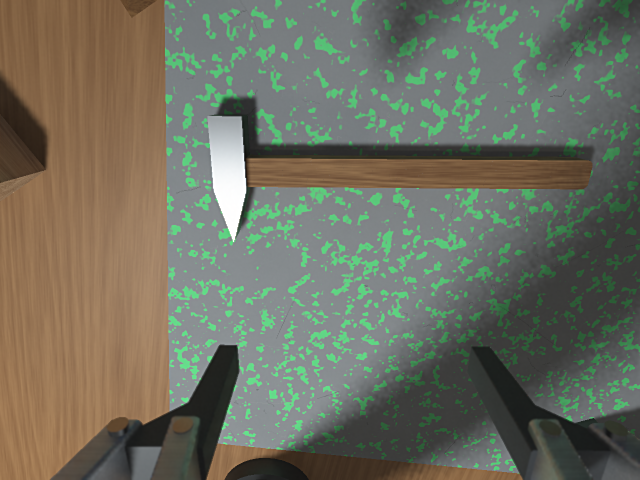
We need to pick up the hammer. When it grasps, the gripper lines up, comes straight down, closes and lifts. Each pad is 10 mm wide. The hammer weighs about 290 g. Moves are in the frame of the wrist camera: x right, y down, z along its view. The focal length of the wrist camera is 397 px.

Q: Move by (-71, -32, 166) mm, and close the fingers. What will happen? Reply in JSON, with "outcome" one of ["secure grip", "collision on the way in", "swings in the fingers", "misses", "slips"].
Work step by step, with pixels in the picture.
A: Open fingertips: (188, 247) and (288, 248)
Their height above the table: 12 mm
Way in: clear.
Between the pads: nothing. They close 4 mm to the side of it.
Answer: {"outcome": "misses"}
